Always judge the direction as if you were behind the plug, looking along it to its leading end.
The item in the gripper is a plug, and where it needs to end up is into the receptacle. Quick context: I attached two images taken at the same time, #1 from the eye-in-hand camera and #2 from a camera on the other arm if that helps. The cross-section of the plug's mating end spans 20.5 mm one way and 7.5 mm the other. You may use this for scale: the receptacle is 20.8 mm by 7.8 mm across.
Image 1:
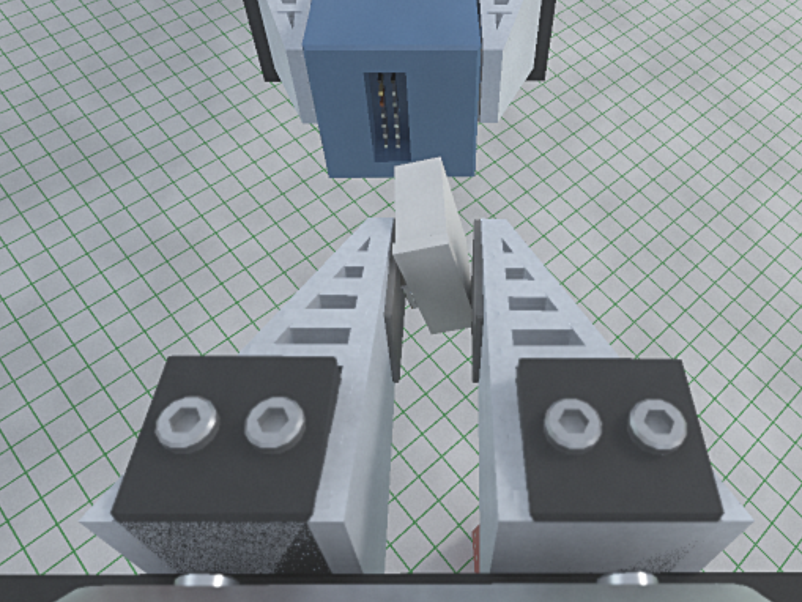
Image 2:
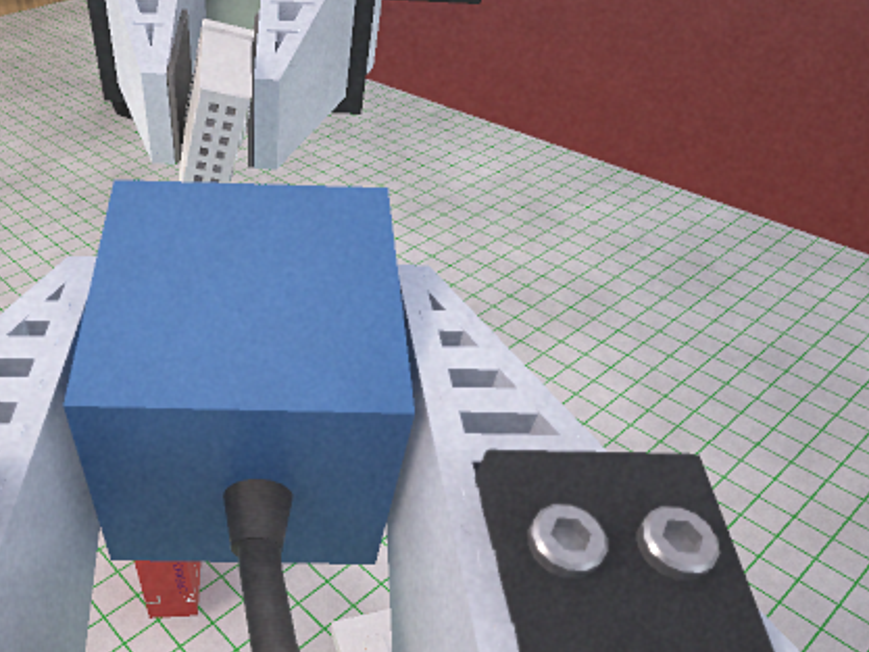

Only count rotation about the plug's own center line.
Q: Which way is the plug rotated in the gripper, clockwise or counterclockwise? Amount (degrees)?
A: 13° counterclockwise
